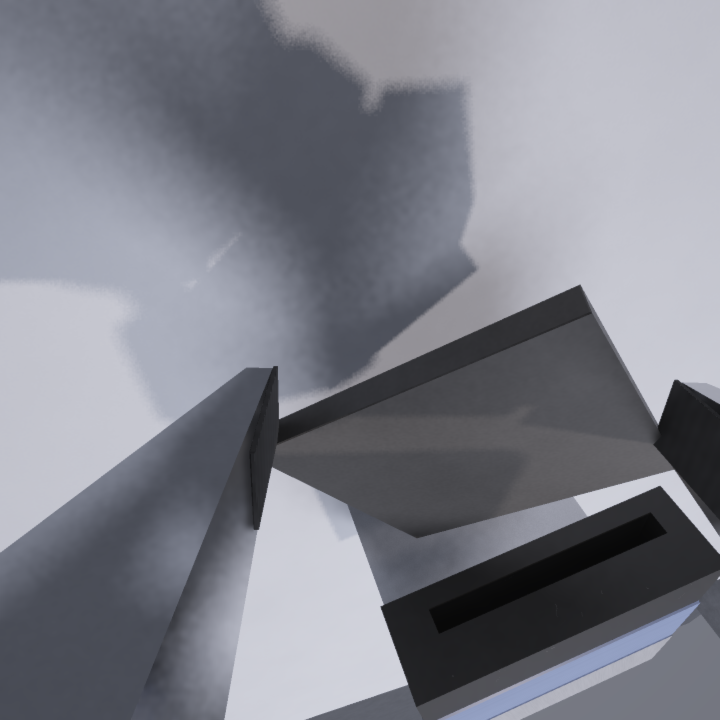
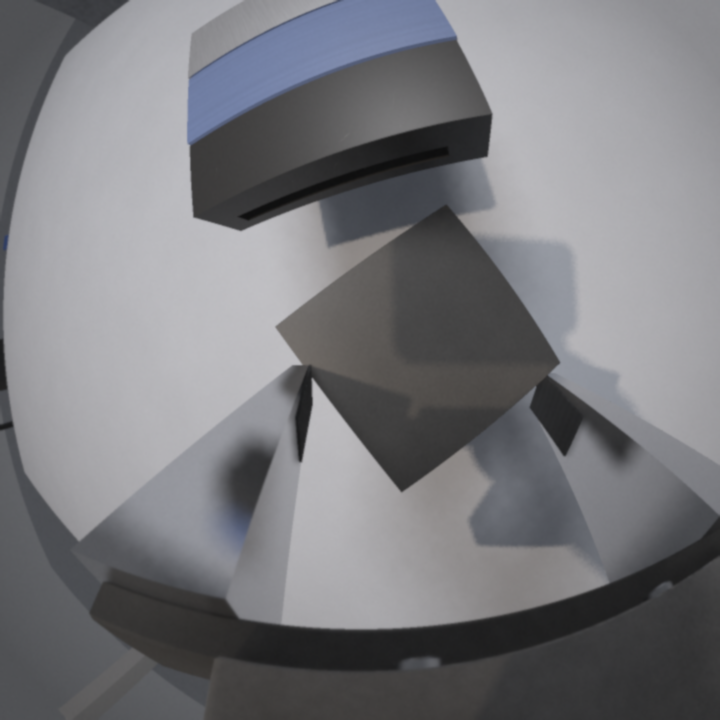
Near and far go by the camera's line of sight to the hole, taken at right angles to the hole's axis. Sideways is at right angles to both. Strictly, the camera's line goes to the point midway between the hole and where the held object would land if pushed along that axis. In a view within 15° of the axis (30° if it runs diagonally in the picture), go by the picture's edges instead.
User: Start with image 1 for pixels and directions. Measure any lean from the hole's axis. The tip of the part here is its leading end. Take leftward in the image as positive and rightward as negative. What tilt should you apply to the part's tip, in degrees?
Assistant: 21.9°

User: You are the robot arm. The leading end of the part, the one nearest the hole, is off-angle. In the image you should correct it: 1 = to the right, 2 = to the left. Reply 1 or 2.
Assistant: 2

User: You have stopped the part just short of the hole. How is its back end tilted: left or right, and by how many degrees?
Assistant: Left, 21.9°

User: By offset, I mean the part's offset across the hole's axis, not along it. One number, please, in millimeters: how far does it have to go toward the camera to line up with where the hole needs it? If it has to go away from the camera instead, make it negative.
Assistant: +7.4 mm

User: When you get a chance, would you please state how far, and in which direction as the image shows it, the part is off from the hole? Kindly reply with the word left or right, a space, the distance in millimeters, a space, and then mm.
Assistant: left 6.6 mm

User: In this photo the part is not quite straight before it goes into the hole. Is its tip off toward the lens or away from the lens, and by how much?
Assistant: Away from the lens, 14.5°

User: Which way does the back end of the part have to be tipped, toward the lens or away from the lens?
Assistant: Away from the lens

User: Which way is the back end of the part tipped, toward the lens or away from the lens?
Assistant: Toward the lens

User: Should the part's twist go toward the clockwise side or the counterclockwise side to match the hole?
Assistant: counterclockwise

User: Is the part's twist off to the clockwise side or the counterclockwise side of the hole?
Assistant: clockwise
